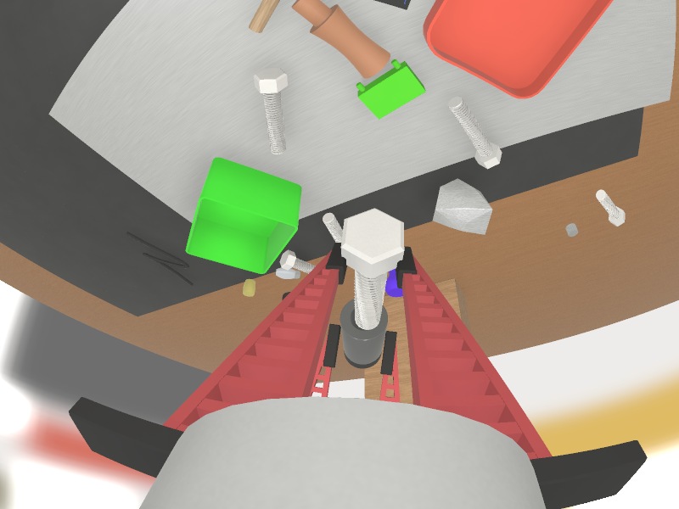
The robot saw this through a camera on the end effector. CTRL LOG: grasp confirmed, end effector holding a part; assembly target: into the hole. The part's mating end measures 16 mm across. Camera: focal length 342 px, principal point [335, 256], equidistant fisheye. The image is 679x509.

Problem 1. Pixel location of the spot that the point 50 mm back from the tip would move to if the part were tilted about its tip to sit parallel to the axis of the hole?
[369, 277]
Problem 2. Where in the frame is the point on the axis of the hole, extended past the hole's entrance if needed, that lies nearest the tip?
[364, 317]
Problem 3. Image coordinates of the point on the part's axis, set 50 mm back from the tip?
[370, 278]
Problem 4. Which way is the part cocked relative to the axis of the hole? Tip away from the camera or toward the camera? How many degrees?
0°
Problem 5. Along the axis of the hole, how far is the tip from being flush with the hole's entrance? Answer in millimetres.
0 mm
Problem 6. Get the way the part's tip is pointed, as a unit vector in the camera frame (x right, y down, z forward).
[0.05, 0.55, 0.83]
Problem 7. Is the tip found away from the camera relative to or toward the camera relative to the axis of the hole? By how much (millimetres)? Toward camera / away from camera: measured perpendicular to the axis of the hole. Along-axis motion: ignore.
toward, 1 mm
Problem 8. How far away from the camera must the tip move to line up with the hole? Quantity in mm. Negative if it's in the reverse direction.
1
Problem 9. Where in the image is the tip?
[367, 318]
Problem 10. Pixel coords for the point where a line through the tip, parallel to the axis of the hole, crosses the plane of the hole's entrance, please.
[367, 318]
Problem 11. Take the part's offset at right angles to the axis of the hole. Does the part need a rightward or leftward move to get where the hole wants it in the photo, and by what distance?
Leftward, 2 mm
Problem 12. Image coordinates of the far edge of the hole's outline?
[364, 305]
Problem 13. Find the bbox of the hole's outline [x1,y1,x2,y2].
[350, 305, 377, 330]
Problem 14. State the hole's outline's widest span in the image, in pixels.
28 px
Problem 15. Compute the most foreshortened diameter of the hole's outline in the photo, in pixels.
25 px
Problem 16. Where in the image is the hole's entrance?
[364, 317]
